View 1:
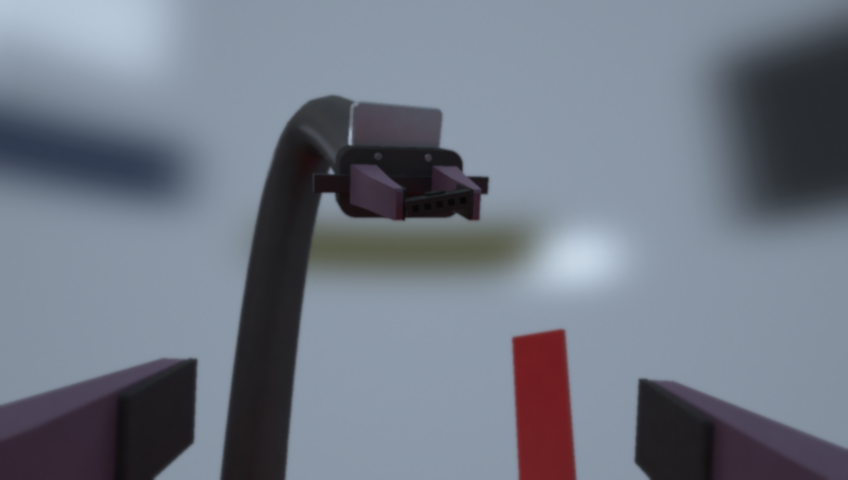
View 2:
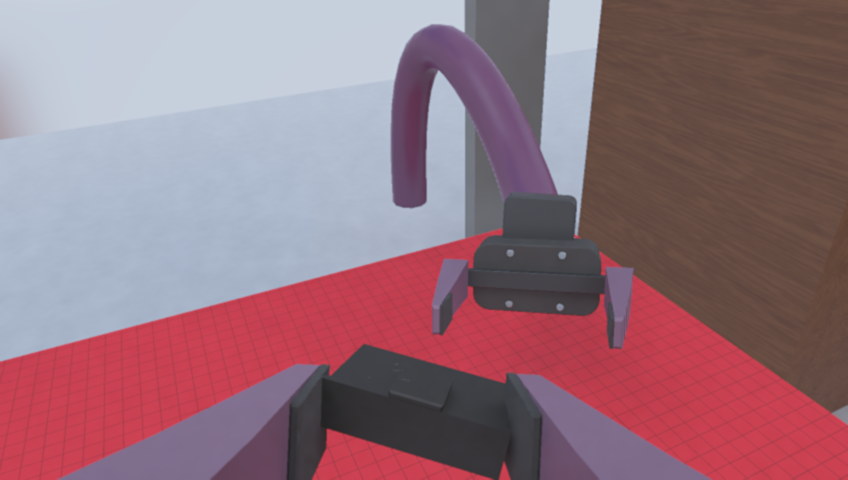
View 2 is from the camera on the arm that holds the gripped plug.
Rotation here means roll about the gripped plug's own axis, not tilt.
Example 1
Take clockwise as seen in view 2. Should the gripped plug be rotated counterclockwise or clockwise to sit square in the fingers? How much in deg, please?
Counterclockwise, 10°

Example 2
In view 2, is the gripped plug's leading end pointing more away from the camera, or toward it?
Away

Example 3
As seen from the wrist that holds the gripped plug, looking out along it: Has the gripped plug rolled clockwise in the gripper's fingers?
Yes

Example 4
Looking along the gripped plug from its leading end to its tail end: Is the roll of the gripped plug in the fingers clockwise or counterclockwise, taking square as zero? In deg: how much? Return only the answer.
Counterclockwise, 10°
